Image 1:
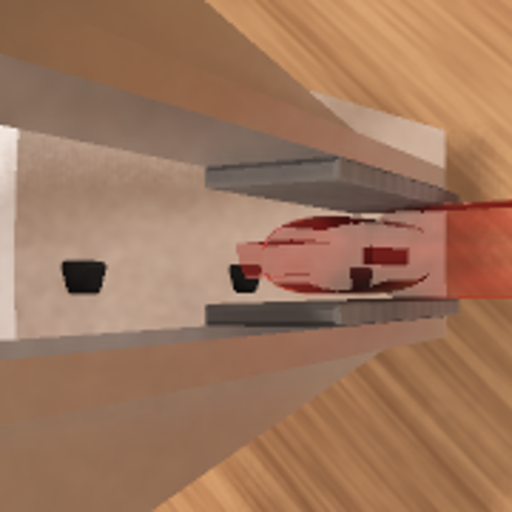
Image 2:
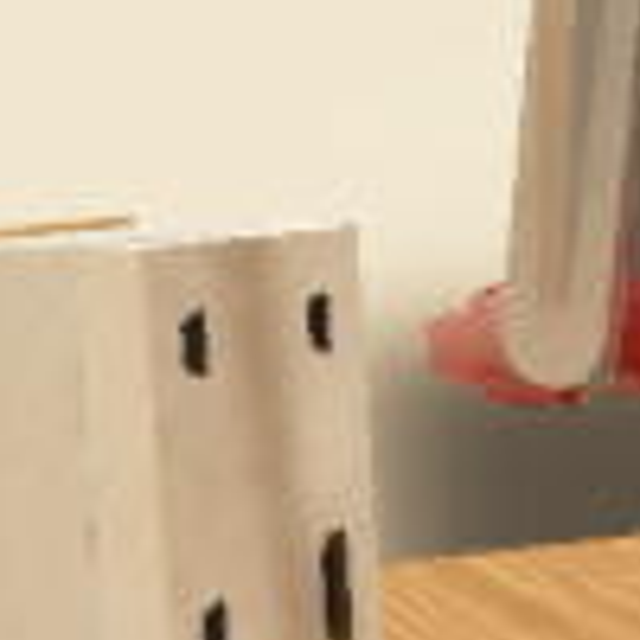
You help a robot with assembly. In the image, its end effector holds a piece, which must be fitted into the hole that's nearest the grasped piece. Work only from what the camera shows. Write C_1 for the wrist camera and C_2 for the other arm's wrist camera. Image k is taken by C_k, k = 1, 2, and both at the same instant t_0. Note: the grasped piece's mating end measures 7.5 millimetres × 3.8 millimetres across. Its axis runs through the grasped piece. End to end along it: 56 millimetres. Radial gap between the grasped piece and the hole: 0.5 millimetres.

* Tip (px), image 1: [257, 260]
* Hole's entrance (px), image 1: [84, 277]
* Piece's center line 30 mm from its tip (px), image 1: [480, 250]
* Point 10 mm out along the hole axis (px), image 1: [129, 276]
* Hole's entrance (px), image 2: [194, 345]
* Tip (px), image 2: [436, 345]
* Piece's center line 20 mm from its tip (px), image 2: [594, 338]
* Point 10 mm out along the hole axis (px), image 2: [262, 345]
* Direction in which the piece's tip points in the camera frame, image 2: [-0.87, 0.03, 0.50]
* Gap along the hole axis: 33 mm
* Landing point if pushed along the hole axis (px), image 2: [202, 344]
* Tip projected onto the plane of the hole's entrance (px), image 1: [84, 267]
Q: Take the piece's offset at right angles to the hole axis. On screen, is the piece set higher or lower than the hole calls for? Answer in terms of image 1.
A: higher
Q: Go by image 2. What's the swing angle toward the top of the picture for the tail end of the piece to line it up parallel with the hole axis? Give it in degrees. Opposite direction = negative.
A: -2.2
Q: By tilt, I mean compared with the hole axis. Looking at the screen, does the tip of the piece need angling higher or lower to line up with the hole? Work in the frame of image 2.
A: Higher
